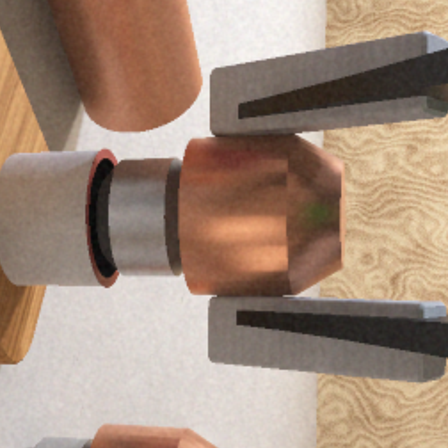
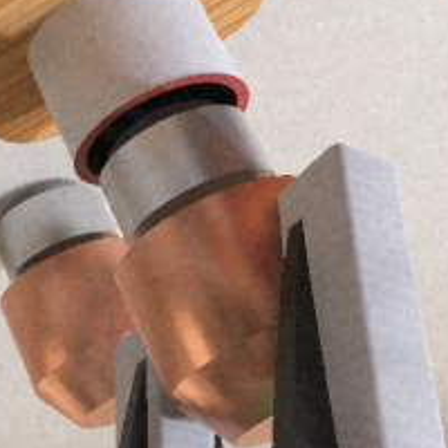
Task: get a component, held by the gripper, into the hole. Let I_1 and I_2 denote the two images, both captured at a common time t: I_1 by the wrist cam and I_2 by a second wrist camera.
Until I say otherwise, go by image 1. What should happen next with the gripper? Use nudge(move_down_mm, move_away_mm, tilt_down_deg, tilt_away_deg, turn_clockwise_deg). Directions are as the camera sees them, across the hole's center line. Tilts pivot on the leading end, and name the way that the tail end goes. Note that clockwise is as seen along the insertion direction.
nudge(0.0, -0.2, 0, 0, 0)
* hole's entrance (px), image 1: (107, 218)
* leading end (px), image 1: (108, 218)
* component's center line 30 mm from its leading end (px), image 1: (300, 215)
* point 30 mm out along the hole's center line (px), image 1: (299, 215)
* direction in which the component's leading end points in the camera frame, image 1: [-0.95, -0.01, 0.30]
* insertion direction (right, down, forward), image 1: [-0.95, -0.01, 0.31]
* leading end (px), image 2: (164, 133)
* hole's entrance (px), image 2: (162, 132)
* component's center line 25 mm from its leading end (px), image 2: (257, 322)
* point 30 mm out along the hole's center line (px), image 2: (275, 362)
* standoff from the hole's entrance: 0.2 mm
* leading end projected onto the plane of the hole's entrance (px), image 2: (163, 132)
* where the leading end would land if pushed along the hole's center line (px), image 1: (107, 218)

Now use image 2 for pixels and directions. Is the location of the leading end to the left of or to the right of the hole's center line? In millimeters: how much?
right, 0.1 mm
